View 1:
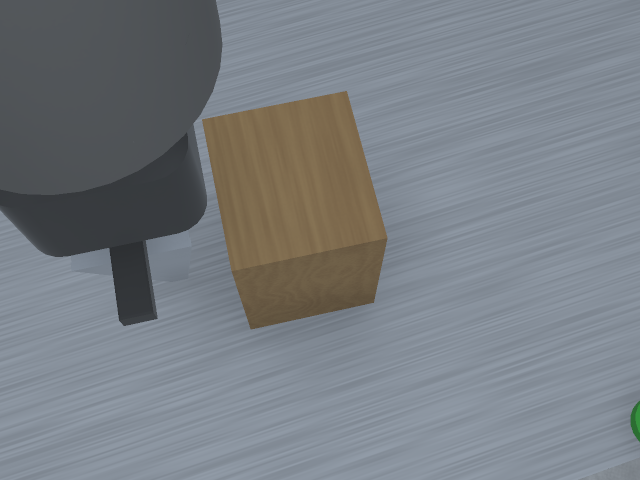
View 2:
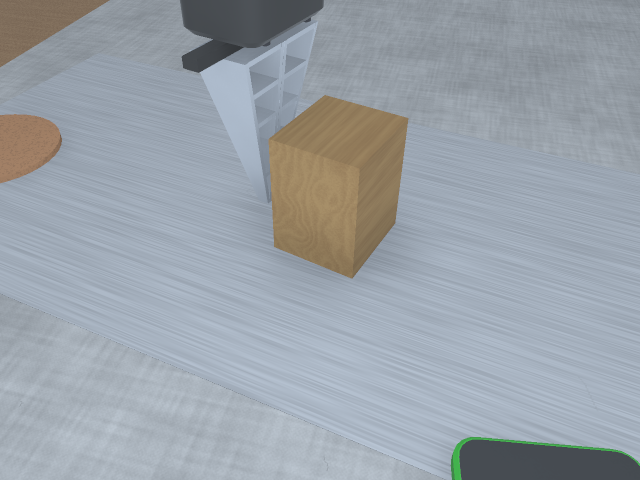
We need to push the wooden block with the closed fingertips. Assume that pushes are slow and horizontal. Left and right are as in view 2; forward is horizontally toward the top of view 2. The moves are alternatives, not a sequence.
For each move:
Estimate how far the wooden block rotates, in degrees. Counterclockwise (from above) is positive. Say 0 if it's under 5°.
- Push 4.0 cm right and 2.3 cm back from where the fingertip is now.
0
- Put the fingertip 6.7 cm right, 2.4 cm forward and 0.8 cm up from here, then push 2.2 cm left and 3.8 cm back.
0
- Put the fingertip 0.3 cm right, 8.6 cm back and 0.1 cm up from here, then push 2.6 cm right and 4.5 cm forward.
0
